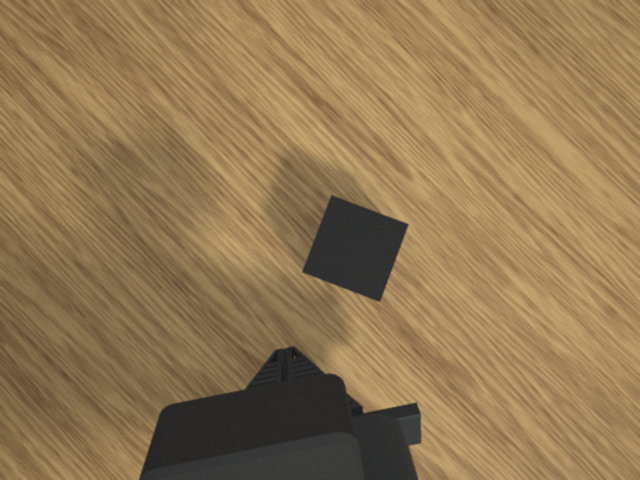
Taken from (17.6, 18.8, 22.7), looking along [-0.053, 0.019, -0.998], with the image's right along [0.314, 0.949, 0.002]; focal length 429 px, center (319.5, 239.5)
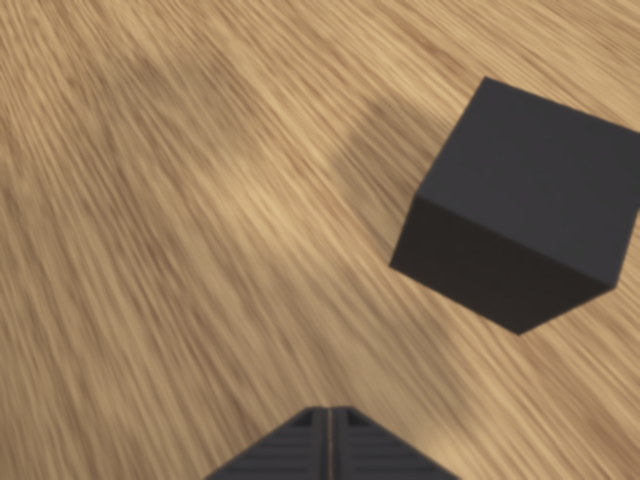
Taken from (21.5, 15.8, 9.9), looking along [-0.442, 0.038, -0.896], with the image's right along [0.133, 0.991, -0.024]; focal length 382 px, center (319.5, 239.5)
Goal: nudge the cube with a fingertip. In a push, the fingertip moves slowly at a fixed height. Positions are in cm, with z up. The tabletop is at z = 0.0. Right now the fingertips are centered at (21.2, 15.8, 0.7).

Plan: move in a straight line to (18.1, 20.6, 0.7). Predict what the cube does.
It slides, and turns counterclockwise by about 25° (seen from above).

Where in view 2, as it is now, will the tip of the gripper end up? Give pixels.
(494, 258)
